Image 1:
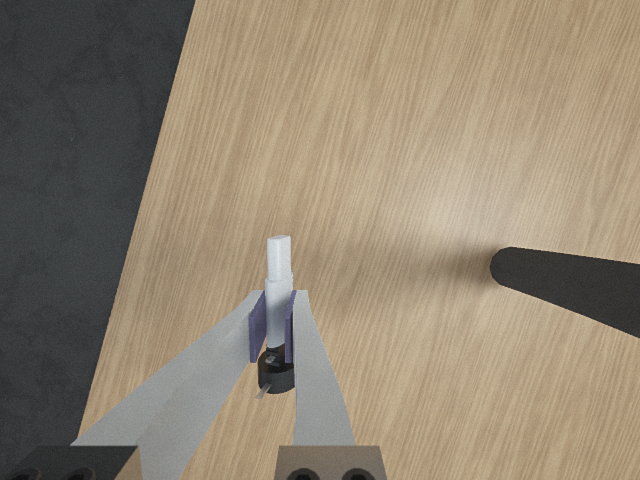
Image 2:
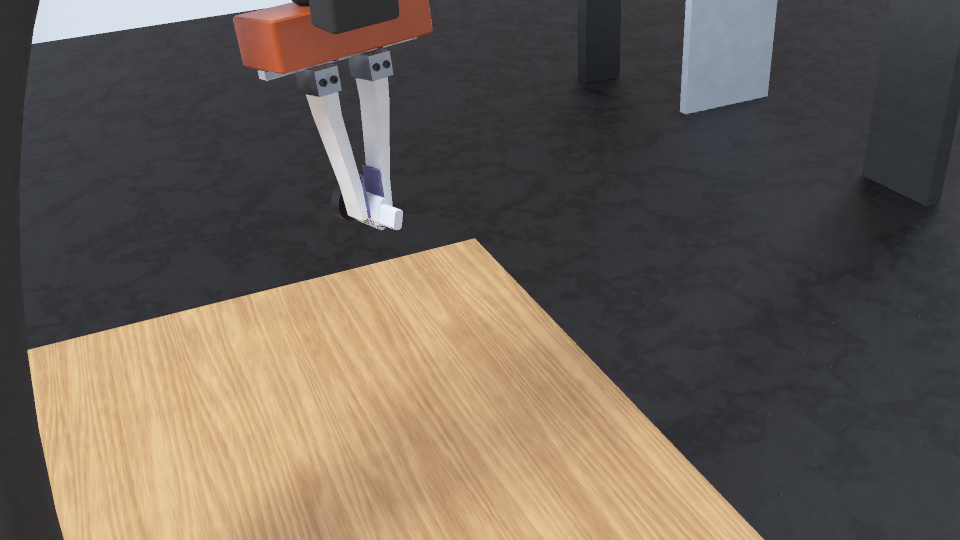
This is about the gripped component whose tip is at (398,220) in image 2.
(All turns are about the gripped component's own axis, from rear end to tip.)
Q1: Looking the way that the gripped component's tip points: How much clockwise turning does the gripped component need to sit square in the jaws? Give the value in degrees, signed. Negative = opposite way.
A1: +17.4
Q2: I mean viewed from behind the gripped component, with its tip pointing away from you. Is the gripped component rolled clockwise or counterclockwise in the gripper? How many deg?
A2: Counterclockwise, 17.4°
